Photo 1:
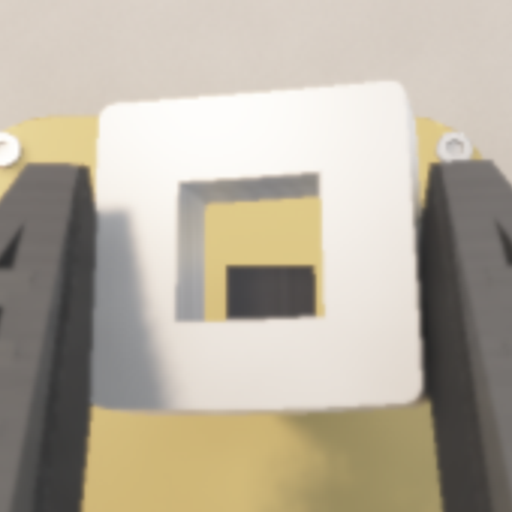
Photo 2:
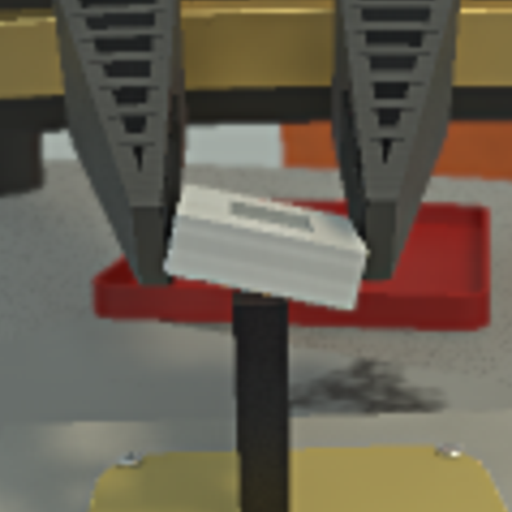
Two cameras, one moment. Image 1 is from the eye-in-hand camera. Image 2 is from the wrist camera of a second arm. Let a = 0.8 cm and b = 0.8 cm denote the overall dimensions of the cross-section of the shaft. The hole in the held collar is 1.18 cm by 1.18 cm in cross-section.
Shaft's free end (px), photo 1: (270, 308)
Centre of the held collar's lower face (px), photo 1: (272, 265)
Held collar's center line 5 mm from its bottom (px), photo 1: (258, 255)
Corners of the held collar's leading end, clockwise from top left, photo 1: (132, 134), (415, 110), (432, 406), (124, 414)
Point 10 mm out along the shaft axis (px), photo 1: (271, 288)
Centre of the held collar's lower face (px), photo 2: (258, 271)
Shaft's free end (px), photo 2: (259, 297)
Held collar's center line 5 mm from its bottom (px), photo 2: (265, 237)
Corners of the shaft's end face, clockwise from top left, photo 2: (233, 291), (285, 289), (287, 304), (232, 305)
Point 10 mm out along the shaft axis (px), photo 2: (258, 231)
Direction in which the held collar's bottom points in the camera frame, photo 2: [-0.22, 0.93, 0.30]
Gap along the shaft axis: 4.8 mm
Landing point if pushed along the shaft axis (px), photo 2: (259, 303)
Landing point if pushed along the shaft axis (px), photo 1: (271, 276)
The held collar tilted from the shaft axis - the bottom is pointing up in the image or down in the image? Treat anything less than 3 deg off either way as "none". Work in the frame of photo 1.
none
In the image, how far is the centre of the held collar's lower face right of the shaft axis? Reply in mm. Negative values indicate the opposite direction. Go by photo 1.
0.1
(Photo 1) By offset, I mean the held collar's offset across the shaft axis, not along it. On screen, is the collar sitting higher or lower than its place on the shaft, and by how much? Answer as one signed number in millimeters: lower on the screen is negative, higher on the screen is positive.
+3.0 mm
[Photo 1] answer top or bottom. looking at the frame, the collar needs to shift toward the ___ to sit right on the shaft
bottom
